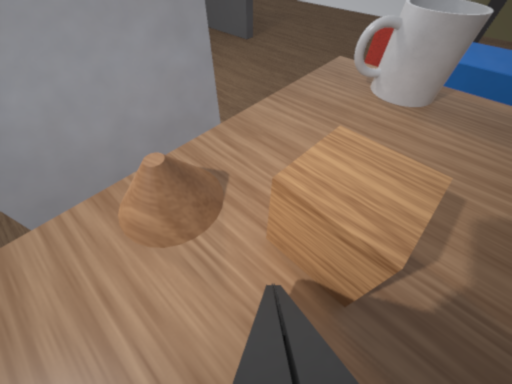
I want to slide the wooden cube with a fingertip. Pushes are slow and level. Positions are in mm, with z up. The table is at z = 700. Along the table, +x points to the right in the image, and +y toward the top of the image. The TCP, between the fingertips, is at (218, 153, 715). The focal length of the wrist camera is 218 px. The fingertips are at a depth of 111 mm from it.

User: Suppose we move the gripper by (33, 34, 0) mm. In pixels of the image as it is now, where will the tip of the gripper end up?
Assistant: (324, 239)

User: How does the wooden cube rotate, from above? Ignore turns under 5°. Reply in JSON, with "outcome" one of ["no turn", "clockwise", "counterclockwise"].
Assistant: {"outcome": "no turn"}

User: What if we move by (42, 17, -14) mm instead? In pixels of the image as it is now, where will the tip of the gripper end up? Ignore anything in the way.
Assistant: (338, 275)
